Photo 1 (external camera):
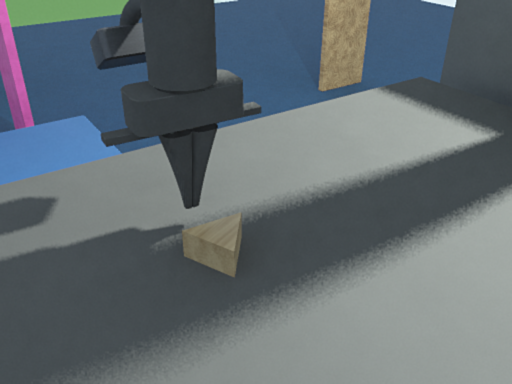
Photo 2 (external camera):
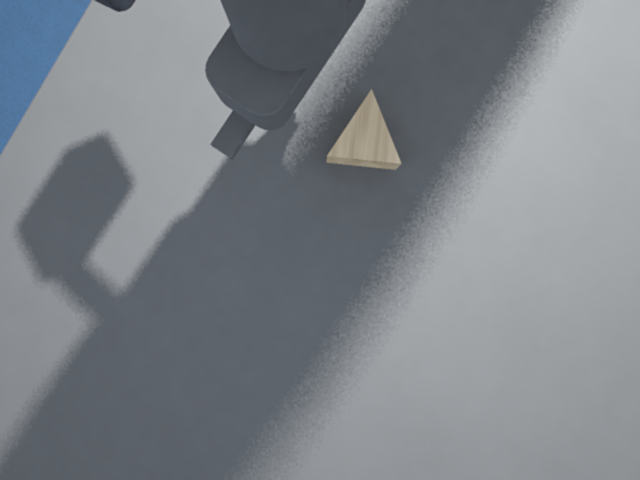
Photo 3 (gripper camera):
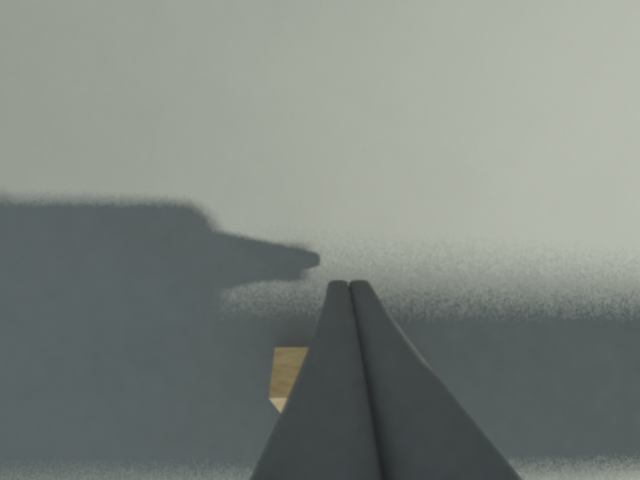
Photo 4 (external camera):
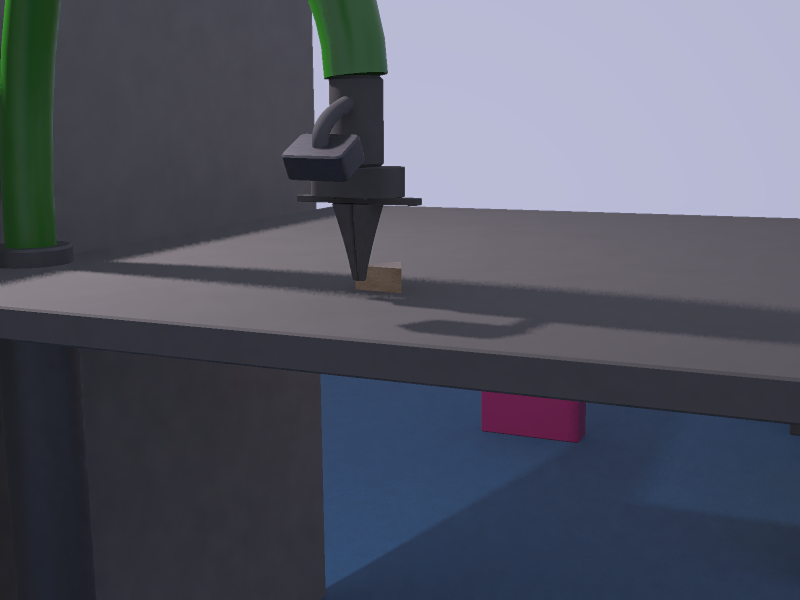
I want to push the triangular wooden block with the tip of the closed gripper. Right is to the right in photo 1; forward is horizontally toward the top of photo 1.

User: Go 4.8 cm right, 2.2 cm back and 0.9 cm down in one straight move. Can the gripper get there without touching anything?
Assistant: No
